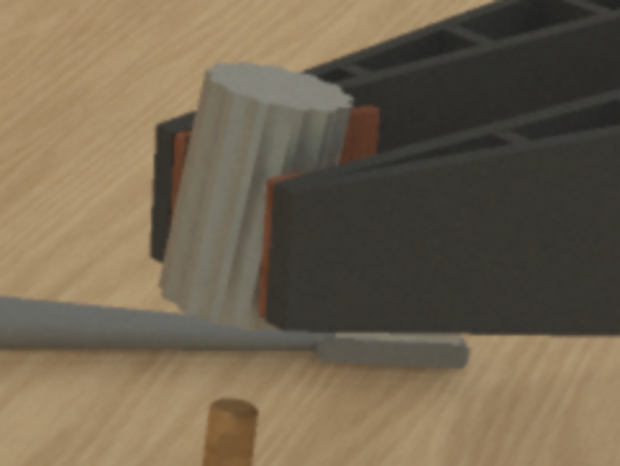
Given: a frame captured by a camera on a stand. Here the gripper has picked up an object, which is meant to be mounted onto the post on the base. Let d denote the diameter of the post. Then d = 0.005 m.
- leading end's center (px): (230, 302)
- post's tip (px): (234, 405)
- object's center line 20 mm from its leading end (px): (273, 111)
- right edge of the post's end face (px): (259, 408)
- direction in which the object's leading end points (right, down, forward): [-0.19, 0.92, 0.35]
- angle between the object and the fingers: 82°
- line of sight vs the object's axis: 72°
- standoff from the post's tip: 11.3 mm
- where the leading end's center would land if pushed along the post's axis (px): (217, 408)
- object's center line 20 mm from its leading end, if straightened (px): (253, 109)
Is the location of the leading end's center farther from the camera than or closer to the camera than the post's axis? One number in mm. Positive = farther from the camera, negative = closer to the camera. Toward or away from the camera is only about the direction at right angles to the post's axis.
-1.3
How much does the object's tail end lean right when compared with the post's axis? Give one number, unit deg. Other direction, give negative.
6
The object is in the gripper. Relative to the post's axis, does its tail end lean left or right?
right
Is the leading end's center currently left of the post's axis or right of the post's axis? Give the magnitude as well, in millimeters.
left, 1.6 mm
